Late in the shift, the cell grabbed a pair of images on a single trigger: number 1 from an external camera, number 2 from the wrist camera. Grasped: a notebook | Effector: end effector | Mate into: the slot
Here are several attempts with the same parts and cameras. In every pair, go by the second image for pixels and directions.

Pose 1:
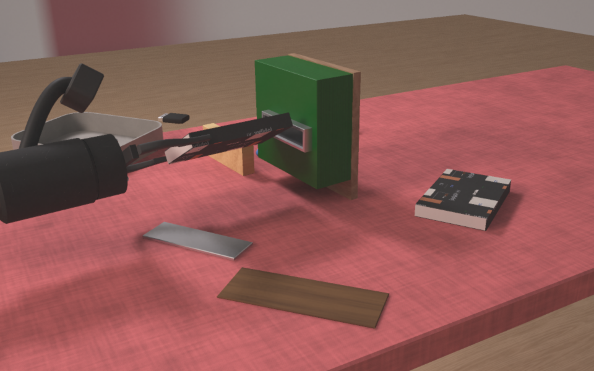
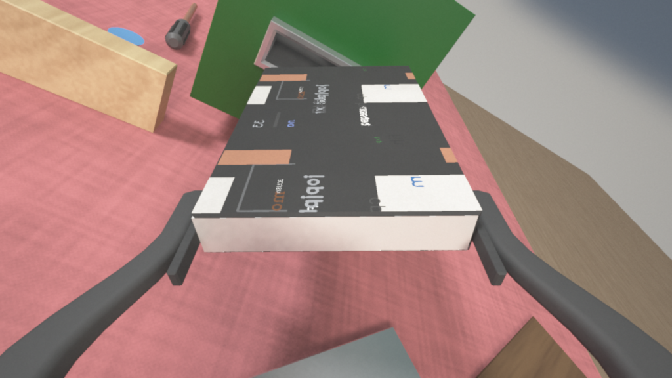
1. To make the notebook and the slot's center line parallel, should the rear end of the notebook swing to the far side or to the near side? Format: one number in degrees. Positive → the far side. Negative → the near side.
0

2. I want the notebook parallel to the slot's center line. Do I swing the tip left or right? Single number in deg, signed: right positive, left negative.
0

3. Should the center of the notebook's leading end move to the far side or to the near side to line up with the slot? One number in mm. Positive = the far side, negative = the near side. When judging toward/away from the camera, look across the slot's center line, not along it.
+4.0

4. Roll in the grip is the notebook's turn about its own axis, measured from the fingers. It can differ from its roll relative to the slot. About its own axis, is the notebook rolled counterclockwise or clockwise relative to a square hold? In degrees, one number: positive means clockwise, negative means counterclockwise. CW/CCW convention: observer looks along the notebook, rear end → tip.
-1
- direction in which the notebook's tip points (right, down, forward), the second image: [0.00, -0.61, 0.79]

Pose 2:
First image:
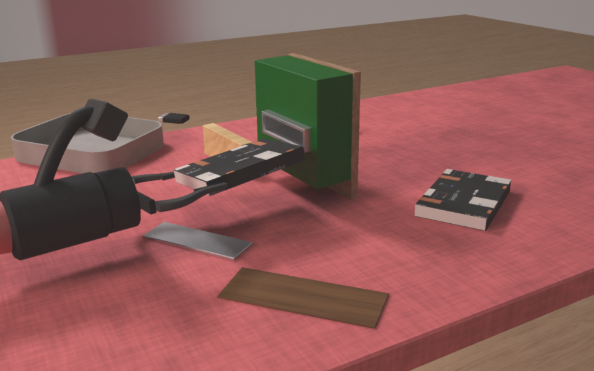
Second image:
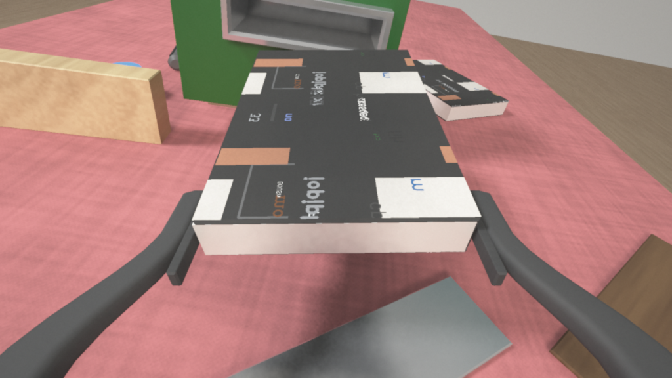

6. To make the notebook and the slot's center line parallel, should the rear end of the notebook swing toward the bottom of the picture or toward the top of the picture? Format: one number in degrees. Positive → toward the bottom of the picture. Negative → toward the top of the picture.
-5

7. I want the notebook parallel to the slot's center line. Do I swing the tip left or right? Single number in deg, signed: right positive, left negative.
+1

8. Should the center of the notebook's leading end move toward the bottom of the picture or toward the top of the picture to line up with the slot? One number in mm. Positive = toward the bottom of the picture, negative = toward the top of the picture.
-16.0

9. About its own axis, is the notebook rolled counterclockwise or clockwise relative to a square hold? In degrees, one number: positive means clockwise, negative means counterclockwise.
0
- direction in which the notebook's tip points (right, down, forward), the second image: [-0.02, -0.68, 0.73]

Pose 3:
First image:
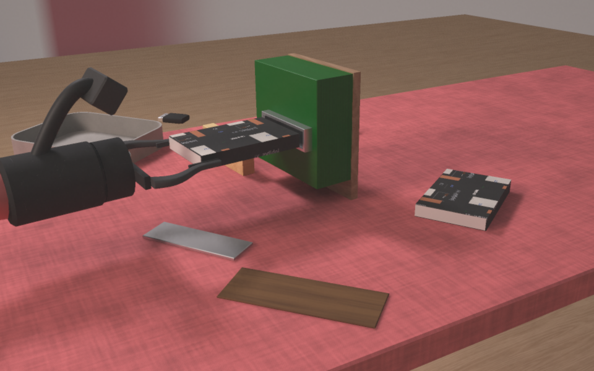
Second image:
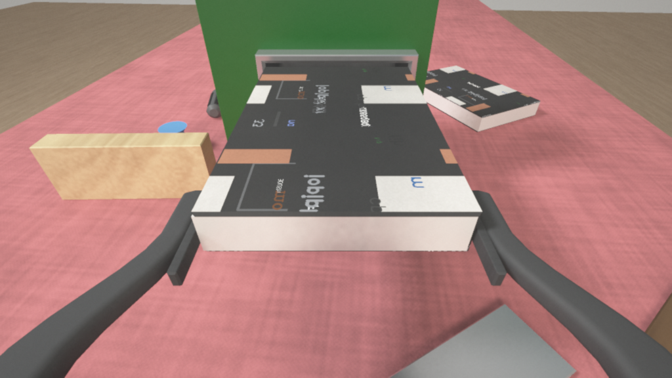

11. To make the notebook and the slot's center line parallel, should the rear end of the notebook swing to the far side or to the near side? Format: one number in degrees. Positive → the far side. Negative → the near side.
0

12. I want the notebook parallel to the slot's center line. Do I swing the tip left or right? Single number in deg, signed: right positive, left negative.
0

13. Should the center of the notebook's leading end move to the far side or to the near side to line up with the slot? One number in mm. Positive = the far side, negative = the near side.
0.0

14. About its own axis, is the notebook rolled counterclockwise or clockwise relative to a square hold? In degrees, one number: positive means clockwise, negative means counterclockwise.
0
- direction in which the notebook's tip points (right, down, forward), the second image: [0.00, -0.61, 0.79]
